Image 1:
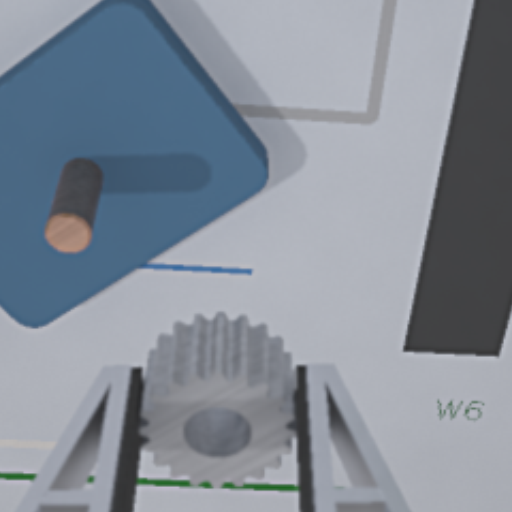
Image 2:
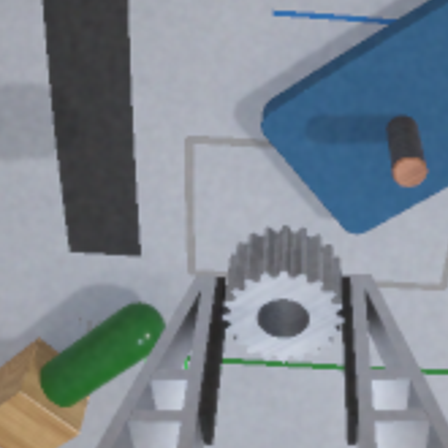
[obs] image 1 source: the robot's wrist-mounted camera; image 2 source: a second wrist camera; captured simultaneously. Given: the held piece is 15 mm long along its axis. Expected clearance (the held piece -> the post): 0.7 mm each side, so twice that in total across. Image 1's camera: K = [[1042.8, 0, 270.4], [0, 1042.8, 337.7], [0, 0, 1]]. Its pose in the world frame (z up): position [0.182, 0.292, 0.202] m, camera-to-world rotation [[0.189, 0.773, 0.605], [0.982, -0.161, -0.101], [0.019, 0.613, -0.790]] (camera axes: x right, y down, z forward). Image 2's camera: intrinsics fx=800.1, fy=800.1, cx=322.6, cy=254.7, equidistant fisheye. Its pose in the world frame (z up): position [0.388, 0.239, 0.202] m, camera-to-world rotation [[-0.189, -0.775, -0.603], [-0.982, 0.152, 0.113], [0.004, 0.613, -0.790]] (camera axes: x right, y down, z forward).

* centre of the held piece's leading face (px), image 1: (220, 370)
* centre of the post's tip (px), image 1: (67, 235)
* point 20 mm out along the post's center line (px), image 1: (52, 295)
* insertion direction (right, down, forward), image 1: [-0.02, -0.61, 0.79]
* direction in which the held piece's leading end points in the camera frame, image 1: [-0.01, -0.61, 0.79]
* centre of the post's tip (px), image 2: (409, 173)
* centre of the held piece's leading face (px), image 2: (285, 271)
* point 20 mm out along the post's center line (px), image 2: (417, 219)
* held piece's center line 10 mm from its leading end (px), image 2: (283, 302)
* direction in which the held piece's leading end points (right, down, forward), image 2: [-0.01, -0.61, 0.79]
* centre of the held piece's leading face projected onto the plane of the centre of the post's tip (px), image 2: (290, 170)
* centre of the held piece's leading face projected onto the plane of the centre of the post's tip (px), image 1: (224, 237)
